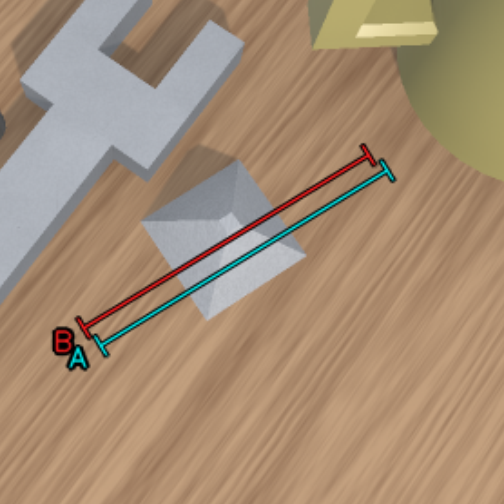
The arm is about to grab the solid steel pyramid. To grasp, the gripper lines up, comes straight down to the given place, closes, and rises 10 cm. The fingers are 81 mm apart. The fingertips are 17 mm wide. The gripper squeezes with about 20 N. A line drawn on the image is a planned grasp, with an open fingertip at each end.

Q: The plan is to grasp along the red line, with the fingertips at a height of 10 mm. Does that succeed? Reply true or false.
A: false
